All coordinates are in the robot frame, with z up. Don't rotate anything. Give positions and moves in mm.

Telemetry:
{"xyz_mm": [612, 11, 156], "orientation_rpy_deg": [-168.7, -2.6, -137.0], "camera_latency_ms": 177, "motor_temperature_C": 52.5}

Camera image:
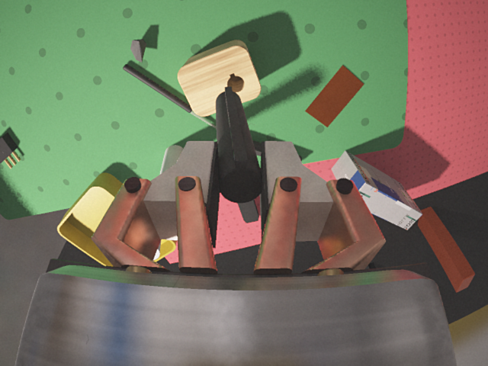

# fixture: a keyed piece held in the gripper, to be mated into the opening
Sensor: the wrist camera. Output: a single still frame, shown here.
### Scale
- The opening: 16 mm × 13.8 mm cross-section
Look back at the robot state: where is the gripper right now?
[612, 11, 156]
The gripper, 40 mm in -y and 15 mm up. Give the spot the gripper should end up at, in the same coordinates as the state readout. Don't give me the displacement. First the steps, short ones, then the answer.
Now at [612, 11, 156]
Move by [0, -40, 15]
x: 612 + 0 = 612
y: 11 - 40 = -29
z: 156 + 15 = 171
Final answer: [612, -29, 171]
